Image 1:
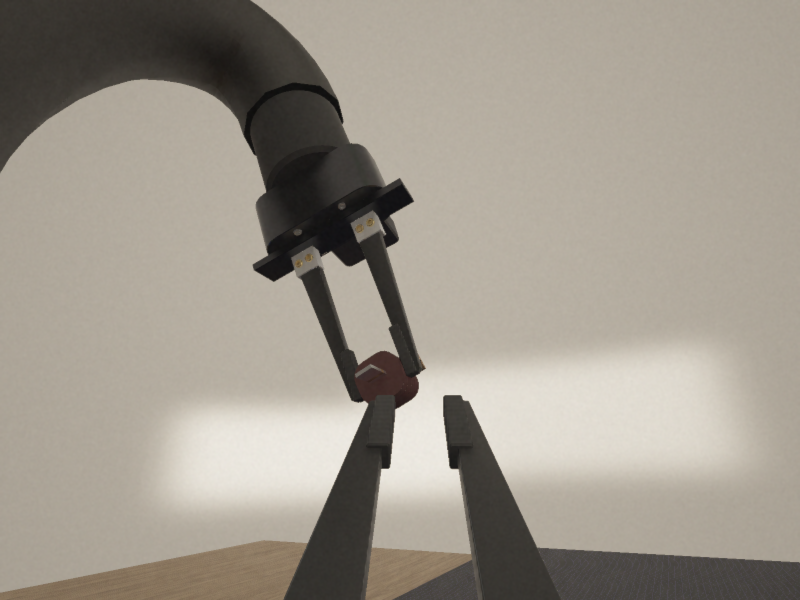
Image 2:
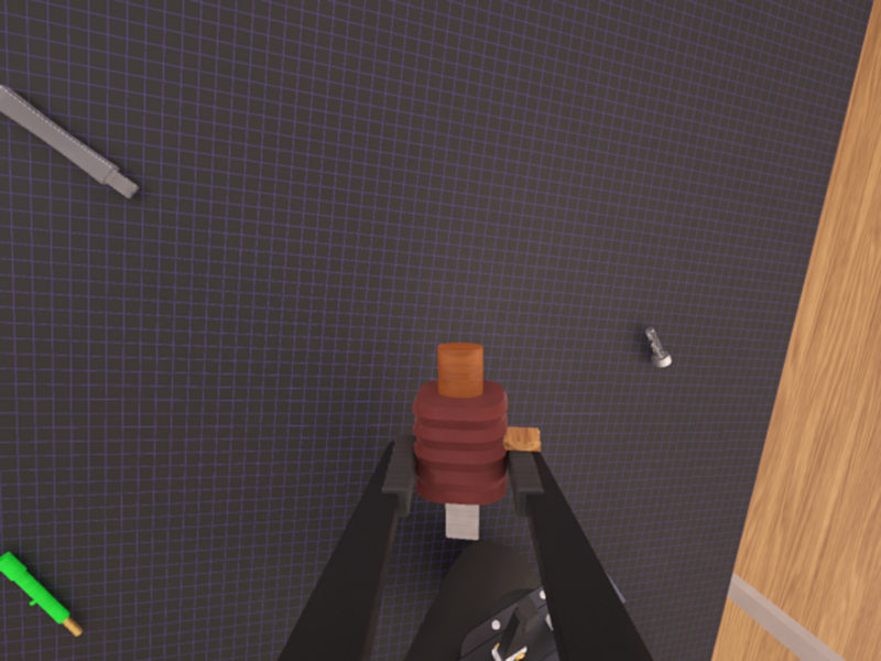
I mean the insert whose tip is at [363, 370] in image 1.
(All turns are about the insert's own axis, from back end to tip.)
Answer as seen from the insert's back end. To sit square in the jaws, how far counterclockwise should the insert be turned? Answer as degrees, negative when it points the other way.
6
